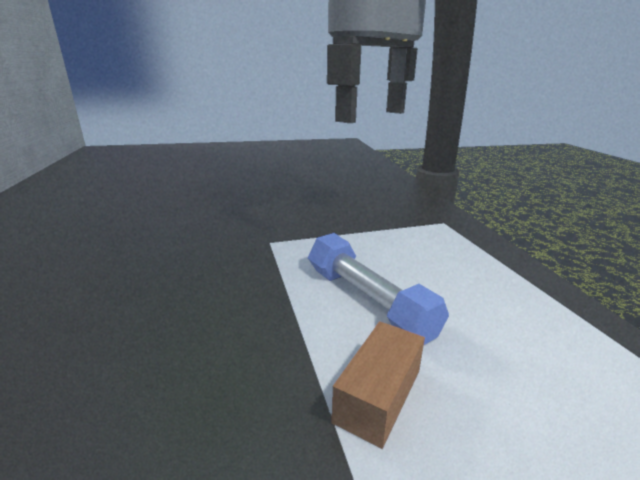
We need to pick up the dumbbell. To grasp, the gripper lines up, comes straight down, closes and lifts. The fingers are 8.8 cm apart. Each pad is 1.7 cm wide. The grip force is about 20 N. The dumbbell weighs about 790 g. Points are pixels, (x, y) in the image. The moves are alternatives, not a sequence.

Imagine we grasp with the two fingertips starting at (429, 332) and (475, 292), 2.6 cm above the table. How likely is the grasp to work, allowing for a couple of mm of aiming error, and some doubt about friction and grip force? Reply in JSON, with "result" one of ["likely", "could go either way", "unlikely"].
{"result": "unlikely"}

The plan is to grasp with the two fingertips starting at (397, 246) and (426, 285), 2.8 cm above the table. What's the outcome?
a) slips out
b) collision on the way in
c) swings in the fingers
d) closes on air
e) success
d

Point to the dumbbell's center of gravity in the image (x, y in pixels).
(369, 282)
